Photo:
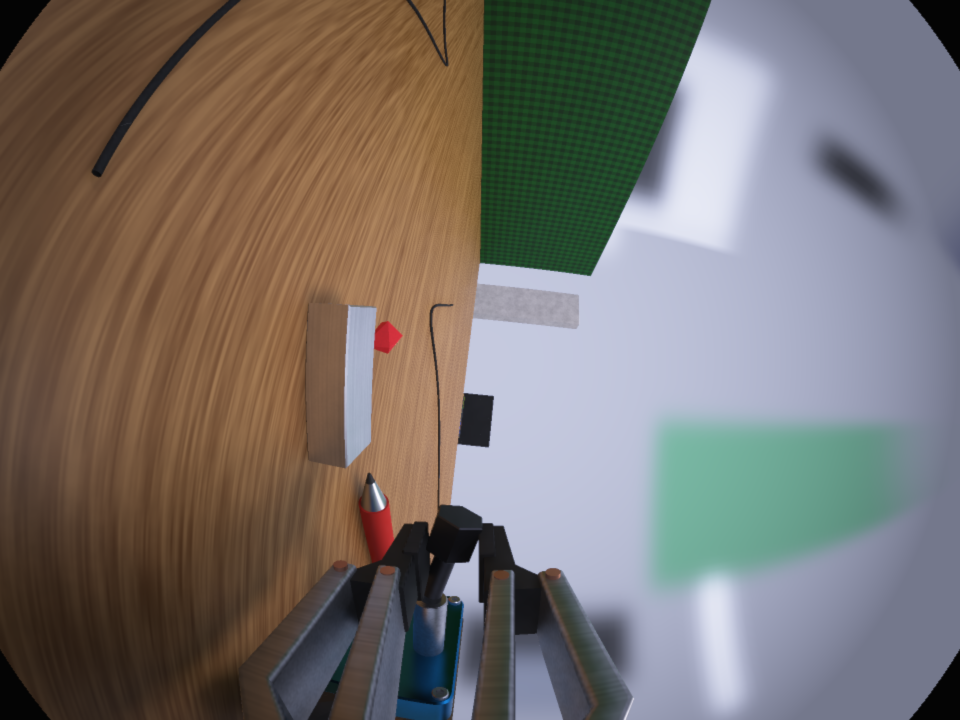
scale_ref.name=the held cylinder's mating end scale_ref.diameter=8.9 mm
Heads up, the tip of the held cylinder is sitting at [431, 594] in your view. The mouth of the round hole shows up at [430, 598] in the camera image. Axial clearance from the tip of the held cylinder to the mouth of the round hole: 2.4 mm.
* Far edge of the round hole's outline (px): [431, 591]
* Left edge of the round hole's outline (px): [419, 597]
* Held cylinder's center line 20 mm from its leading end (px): [444, 559]
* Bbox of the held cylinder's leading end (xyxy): [423, 588, 438, 599]
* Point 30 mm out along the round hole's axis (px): [434, 541]
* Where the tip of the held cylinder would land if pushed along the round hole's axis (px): [430, 598]
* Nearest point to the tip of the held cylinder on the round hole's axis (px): [431, 593]
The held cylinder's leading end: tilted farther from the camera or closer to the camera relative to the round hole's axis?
Farther
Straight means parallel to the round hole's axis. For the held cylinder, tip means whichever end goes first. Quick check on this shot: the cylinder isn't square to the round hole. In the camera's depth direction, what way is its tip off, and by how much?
Away from the camera, 2°
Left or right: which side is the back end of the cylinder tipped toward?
Right
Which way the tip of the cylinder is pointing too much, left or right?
It points too much to the left.
